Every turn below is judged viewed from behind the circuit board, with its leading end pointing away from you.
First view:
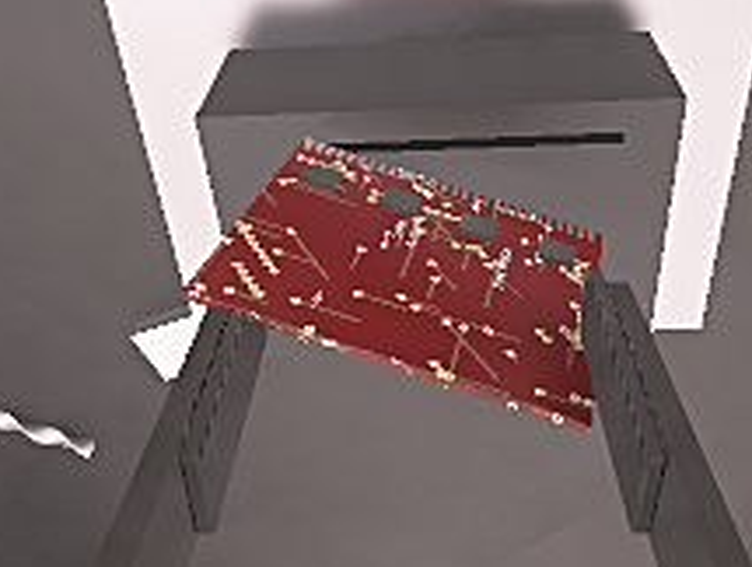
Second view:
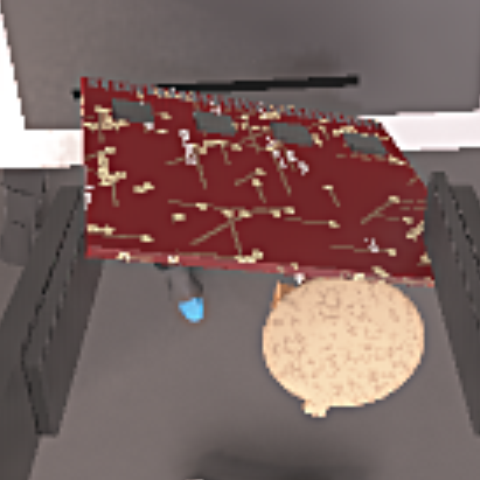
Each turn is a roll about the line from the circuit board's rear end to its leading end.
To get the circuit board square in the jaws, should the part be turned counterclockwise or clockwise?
Counterclockwise
